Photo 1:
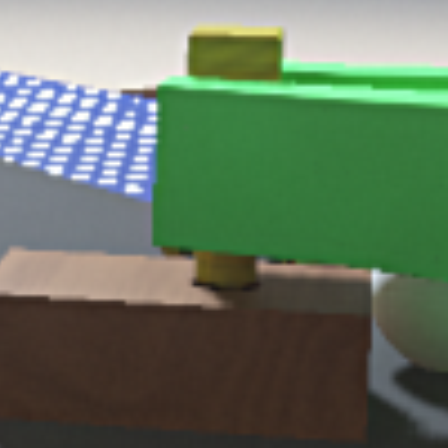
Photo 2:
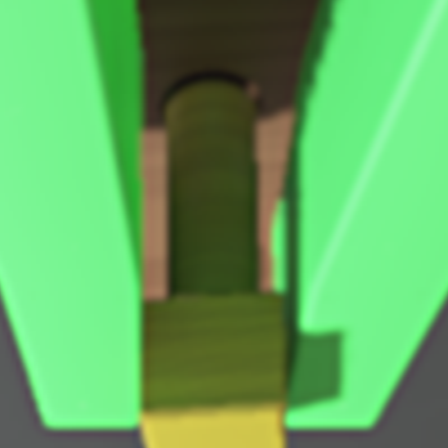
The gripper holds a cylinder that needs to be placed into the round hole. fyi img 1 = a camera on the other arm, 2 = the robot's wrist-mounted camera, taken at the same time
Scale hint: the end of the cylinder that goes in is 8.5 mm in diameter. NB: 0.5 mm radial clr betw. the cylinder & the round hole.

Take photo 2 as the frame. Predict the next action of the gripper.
It's lined up and straight, so slide it straight in.
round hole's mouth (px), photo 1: (225,283)
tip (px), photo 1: (225,282)
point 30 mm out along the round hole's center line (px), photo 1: (235,62)
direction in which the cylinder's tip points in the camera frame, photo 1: [-0.03, 0.97, 0.22]
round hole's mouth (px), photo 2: (210,107)
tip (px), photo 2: (211,108)
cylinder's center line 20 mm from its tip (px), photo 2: (214,299)
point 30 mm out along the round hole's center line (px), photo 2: (215,400)
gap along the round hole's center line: 0.000 m
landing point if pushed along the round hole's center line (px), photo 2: (210,107)
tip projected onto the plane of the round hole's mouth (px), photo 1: (225,283)
